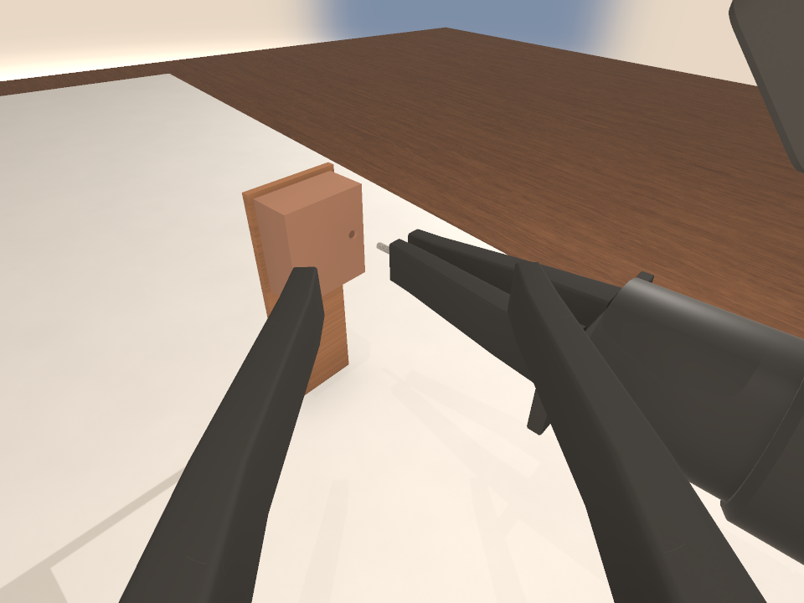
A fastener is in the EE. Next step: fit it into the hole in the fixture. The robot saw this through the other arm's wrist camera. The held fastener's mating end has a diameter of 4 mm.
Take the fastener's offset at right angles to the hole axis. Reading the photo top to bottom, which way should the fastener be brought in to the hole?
Toward the bottom
